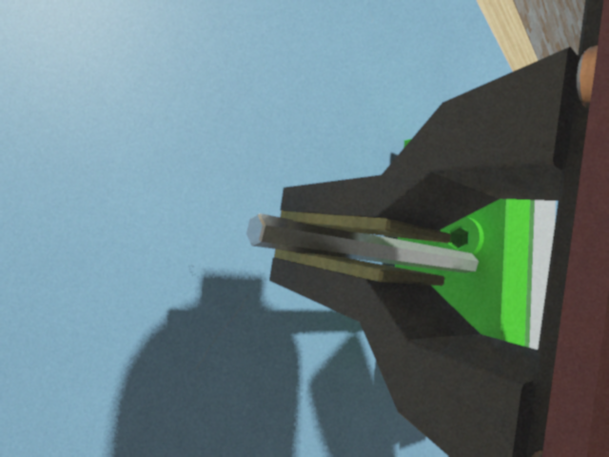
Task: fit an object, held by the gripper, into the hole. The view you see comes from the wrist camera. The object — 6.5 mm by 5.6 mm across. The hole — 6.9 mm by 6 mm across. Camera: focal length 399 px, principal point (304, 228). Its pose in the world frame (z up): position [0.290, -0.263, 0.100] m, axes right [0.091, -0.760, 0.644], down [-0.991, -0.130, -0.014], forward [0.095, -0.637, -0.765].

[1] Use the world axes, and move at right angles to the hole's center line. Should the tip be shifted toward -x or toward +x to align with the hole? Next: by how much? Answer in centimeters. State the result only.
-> +x, 0.84 cm
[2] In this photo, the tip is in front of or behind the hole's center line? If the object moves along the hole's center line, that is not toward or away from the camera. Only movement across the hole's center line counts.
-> In front
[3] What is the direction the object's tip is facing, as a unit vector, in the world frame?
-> [0.00, -1.00, 0.01]
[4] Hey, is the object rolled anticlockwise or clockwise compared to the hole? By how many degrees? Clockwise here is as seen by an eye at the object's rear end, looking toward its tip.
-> Clockwise, 15°
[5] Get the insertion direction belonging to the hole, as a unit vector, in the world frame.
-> [0.00, -1.00, 0.00]
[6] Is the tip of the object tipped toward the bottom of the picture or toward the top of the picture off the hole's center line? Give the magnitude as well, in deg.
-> 0°
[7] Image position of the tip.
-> (469, 263)
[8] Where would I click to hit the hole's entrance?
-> (458, 237)
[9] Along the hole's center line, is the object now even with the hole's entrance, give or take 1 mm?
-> Yes
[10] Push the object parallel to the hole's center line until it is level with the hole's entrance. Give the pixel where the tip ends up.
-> (469, 263)
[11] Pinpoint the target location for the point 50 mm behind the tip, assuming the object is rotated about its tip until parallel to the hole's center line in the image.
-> (364, 247)
